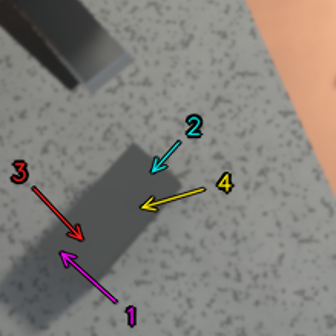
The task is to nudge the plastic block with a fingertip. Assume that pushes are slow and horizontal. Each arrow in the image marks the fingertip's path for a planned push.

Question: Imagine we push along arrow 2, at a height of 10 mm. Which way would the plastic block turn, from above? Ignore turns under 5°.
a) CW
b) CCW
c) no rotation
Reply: c
